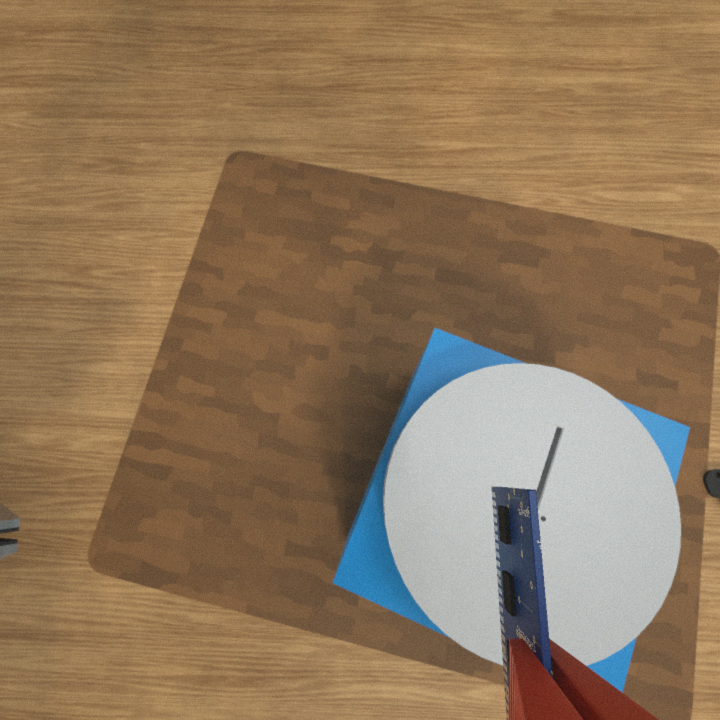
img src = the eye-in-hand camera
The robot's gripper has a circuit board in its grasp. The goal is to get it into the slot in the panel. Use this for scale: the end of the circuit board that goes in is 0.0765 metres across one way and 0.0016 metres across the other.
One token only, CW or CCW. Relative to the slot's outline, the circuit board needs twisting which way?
CW

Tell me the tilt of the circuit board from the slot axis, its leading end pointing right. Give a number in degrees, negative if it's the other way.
+2.4

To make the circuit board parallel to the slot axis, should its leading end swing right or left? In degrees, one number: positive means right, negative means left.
-2.4

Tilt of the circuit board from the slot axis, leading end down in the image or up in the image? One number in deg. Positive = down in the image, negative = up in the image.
+1.0

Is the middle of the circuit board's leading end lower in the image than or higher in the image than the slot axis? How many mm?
lower, 24.3 mm

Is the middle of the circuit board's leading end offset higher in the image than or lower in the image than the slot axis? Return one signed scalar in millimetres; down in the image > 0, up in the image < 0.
+24.3

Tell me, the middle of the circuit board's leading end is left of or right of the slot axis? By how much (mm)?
left, 35.4 mm
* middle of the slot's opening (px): (532, 514)
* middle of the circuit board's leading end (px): (505, 654)
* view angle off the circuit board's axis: 21.8°
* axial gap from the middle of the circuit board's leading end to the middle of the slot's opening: 76.8 mm
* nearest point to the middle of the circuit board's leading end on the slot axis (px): (642, 545)
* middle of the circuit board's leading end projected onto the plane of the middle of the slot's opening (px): (449, 577)
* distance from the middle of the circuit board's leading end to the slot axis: 42.9 mm
